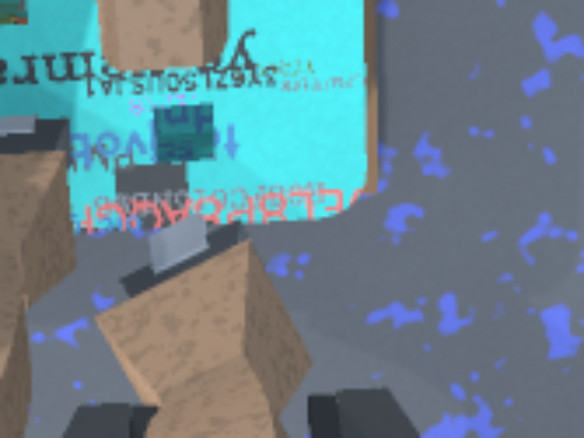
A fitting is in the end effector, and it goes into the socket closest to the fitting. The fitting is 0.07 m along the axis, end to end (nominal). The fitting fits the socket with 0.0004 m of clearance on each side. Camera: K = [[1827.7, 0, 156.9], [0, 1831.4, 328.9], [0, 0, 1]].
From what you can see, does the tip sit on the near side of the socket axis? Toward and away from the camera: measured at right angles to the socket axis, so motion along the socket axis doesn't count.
No
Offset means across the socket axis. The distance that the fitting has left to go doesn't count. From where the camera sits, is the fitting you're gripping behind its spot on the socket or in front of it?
Behind
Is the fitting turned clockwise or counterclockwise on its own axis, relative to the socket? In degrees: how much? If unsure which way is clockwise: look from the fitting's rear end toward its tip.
23.2 degrees counterclockwise
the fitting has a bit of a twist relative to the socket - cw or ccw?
ccw
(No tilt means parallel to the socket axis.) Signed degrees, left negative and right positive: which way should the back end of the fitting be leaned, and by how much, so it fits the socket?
-3.1°
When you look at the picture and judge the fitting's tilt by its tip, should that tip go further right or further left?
The tip should go further right.
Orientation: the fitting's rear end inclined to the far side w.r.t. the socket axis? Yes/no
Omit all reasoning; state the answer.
No
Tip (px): (186, 247)
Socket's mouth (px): (184, 133)
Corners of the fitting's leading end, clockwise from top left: (148, 235), (198, 210), (224, 258), (174, 283)
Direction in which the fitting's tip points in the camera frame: [-0.04, -0.34, 0.94]
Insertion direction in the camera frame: [0.01, -0.46, 0.89]
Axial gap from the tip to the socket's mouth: 18.7 mm
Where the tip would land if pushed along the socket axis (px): (185, 171)
